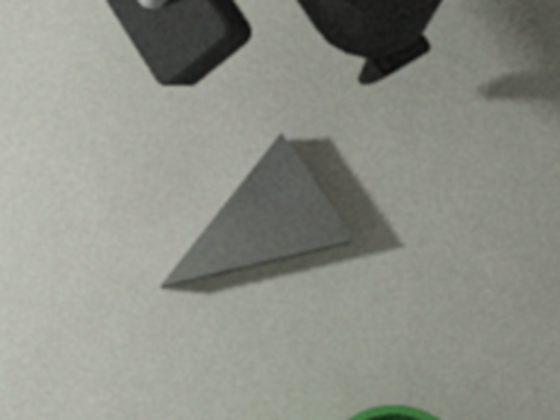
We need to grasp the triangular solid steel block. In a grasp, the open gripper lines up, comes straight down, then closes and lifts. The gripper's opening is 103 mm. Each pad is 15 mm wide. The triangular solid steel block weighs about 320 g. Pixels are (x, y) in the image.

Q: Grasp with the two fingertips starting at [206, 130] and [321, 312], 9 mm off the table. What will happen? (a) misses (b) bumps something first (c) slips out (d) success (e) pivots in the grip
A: d
